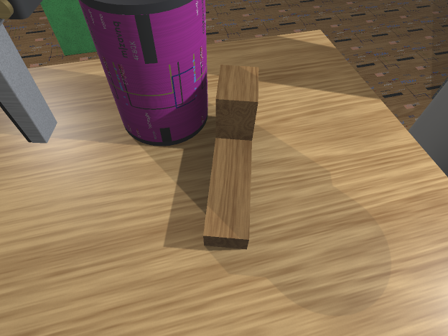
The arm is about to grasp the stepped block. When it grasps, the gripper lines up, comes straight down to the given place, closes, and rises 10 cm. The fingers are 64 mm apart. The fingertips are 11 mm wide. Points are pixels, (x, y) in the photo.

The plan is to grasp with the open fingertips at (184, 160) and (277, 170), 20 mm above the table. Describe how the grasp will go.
The fingers miss it, and close on air.
